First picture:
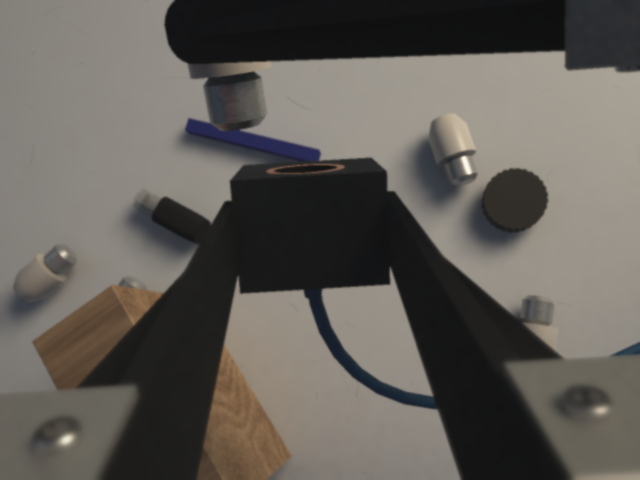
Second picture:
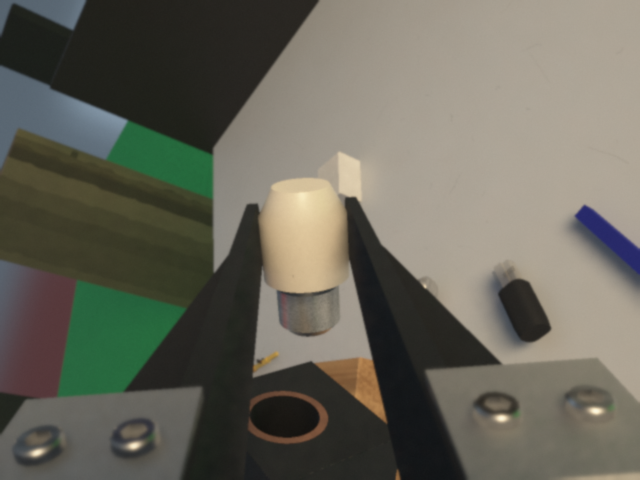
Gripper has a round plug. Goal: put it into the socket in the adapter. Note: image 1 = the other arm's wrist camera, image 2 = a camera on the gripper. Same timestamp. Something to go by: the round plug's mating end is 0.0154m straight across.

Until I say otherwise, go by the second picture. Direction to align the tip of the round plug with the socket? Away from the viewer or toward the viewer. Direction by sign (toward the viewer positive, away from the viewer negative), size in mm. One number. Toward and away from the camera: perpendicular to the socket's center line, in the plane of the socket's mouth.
23
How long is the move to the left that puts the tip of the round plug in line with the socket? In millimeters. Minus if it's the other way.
4
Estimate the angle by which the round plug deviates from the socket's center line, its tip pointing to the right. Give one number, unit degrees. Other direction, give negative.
8
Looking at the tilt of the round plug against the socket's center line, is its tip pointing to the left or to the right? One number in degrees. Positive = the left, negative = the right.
-8
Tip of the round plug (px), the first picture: [240, 126]
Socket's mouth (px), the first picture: [305, 169]
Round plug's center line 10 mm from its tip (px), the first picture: [233, 88]
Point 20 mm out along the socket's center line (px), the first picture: [300, 83]
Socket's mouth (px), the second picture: [284, 415]
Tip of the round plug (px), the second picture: [310, 326]
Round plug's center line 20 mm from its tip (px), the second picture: [305, 252]
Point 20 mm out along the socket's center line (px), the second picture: [290, 335]
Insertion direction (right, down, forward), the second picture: [-0.08, 0.94, 0.34]
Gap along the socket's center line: 10 mm
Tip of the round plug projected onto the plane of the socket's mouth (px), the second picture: [307, 362]
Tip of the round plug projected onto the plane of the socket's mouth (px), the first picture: [243, 165]
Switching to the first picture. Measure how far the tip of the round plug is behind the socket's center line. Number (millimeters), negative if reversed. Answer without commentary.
18
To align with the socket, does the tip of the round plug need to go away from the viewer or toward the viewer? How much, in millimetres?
18 mm toward
